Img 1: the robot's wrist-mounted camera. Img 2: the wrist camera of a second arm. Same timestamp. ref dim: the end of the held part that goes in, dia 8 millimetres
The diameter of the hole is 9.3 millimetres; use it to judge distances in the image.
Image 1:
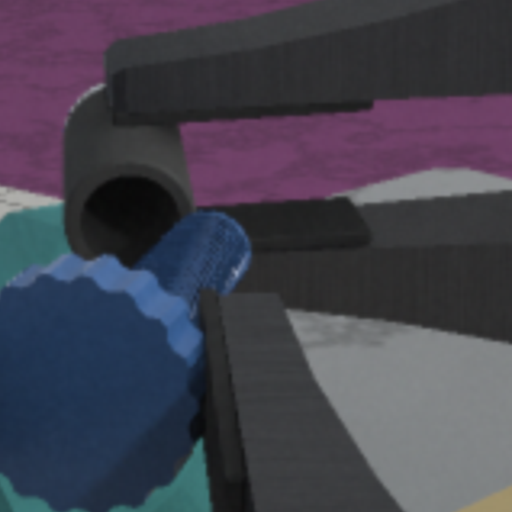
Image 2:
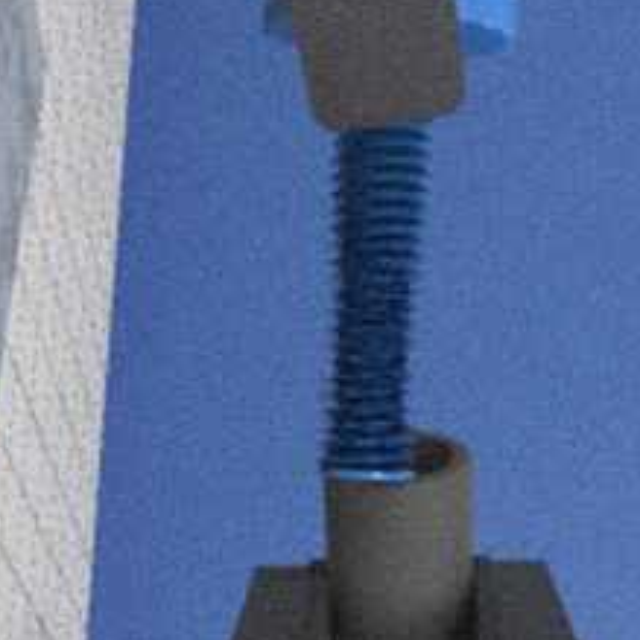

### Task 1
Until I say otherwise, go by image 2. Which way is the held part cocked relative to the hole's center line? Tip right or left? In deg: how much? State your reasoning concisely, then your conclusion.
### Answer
Tip at (364, 476)
20 mm back along its center line: (378, 217)
If it were straight, that would be at (356, 225)
The difference has a component of 21.9 px right
At about 13.4 px/mm, that's 21.9 / 13.4 = 1.6 mm
Its tail end leans asin(1.6 / 20) = 5° that way, so its tip points left
Final answer: 5° left
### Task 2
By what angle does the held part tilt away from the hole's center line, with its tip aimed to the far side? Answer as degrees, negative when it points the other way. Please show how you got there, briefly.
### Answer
If it were straight, the held part would be seen about 66° from end-on
It's seen about 86° from end-on
Its tail end leans 86 - 66 = 20° to the far side, so its tip points to the near side
Final answer: -20
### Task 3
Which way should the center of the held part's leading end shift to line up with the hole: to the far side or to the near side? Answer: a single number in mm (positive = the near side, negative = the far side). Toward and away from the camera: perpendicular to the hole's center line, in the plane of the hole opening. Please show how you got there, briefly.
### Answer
Image 2: tip at (364, 476), hole at (397, 455)
Image 1: tip at (210, 250), hole at (130, 222)
Let g be the gap along the axis, d the offset away from image 2's camera, and s the offset to the right in image 2
s ≈ -2.7 mm
In image 2 it looks -1.6 mm out along the axis: 0.92 g + 0.39 d = -1.6
In image 1 it looks 7.1 mm across the axis (right is positive): -1.0 d + 0.05 s = 7.1
Solving: g = 1.3 mm, d = -7.2 mm
Final answer: -7.2
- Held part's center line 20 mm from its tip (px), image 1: (147, 317)
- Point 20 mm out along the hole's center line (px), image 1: (138, 305)
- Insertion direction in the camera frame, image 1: [0.02, -0.35, 0.94]
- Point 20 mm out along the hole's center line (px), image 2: (391, 216)
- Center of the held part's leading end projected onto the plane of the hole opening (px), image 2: (364, 492)
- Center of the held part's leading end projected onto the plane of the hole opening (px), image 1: (209, 245)
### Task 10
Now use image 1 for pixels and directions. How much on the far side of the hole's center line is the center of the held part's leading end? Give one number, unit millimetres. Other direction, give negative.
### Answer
3.4
